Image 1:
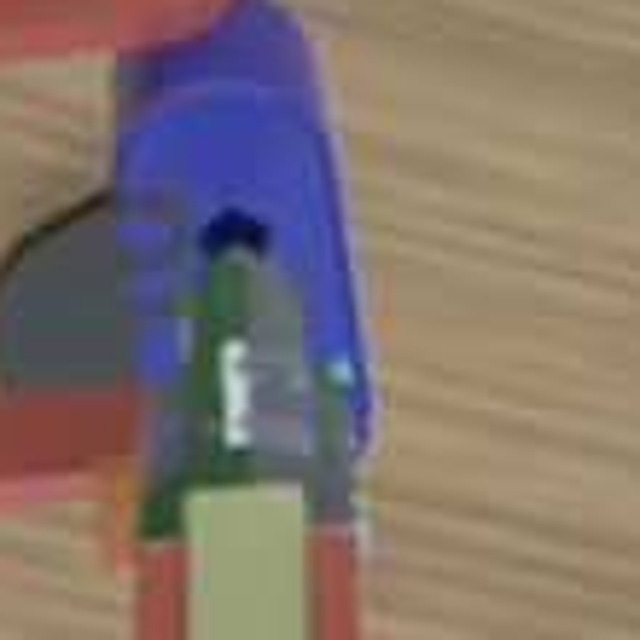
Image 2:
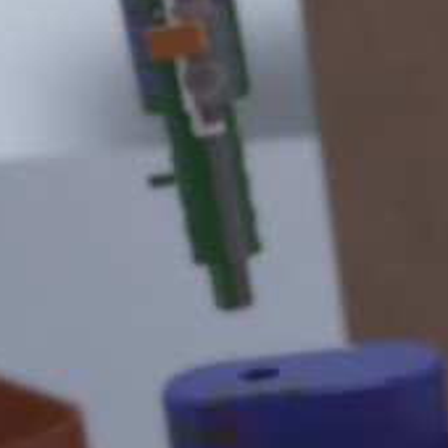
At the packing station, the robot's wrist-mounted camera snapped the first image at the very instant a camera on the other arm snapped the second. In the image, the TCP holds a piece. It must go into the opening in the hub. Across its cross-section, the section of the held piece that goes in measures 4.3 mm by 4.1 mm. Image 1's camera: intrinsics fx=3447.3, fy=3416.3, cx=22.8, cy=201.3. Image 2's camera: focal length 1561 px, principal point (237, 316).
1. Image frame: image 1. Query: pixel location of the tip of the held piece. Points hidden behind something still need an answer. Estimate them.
(239, 277)

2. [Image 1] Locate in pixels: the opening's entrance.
(234, 243)

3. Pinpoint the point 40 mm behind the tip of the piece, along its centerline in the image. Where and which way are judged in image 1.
(250, 607)

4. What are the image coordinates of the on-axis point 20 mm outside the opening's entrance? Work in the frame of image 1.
(248, 398)

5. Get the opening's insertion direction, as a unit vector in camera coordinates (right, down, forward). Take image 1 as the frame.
[0.02, -0.42, 0.91]

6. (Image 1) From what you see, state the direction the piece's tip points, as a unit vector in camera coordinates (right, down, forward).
[0.04, -0.38, 0.93]

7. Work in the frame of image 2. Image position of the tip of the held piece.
(236, 305)

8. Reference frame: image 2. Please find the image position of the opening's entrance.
(259, 374)

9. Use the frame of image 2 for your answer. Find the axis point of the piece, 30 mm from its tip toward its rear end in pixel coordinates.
(181, 20)

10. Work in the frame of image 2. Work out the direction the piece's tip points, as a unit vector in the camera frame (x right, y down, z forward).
[0.18, 0.94, 0.28]

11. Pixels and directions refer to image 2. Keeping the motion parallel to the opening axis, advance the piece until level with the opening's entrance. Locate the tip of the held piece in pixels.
(246, 374)

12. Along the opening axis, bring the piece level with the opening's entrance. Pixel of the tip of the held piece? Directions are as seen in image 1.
(234, 222)

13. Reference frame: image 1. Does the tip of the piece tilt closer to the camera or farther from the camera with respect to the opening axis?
Farther

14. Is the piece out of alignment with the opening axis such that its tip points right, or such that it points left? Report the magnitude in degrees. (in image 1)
Right, 1 deg

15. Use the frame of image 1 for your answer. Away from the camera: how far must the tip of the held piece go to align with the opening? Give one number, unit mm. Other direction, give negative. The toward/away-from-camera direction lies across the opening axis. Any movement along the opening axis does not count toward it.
+1.4

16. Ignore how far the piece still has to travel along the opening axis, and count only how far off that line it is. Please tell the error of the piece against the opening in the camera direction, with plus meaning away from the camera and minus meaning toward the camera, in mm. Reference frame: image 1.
-1.4 mm
